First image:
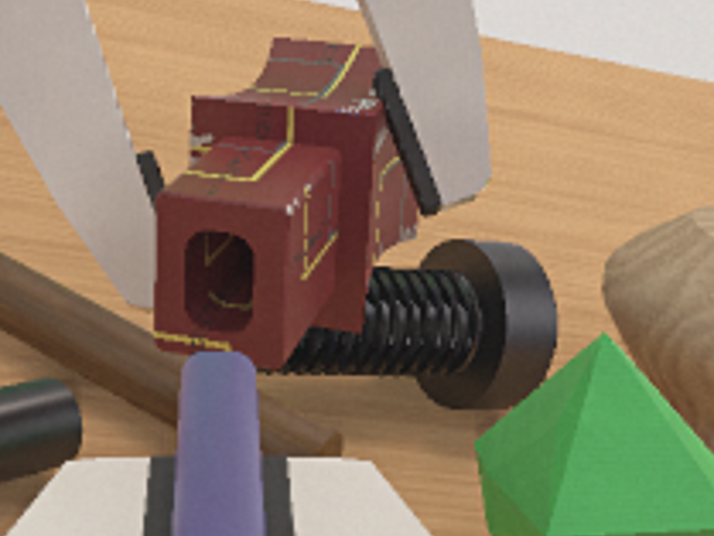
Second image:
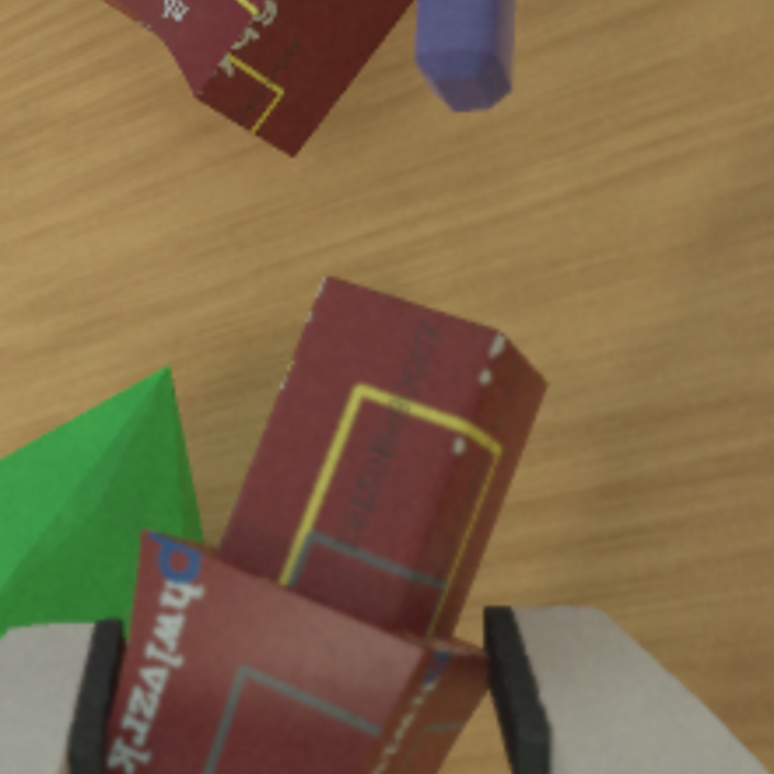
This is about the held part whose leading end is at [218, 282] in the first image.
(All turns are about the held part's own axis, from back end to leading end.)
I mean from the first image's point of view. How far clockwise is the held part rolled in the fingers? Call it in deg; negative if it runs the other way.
21
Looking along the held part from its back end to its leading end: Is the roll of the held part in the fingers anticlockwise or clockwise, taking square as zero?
anticlockwise
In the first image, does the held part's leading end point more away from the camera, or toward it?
toward
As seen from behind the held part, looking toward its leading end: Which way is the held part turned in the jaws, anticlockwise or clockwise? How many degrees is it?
21° anticlockwise
